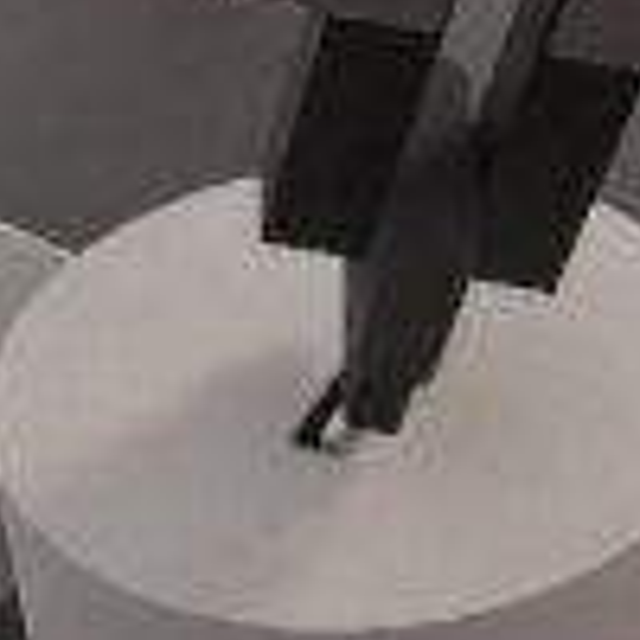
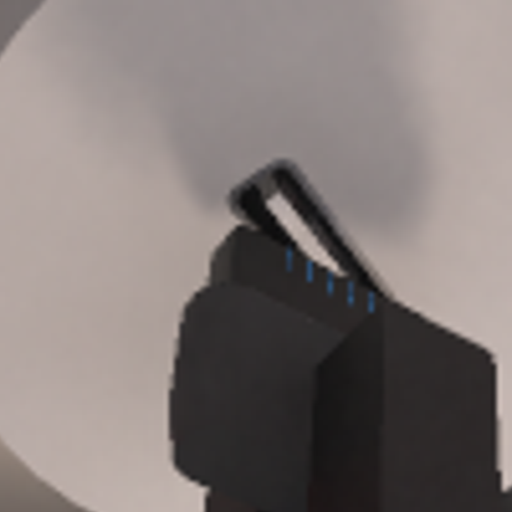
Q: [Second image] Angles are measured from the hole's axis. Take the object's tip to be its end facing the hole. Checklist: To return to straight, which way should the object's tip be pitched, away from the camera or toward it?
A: The tip should be pitched 5° away from the camera.
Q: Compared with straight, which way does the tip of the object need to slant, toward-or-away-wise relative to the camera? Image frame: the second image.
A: Away from the camera
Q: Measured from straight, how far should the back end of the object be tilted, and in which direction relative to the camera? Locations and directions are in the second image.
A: 5°, toward the camera
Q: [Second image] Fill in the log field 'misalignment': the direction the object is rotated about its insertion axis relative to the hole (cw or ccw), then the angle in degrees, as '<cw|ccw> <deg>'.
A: ccw 26
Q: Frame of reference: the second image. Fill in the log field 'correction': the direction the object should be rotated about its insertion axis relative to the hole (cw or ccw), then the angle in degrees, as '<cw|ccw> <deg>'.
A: cw 26
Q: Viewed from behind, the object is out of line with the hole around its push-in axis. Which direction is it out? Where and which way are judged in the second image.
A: Counterclockwise
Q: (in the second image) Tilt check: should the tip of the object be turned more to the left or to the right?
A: left
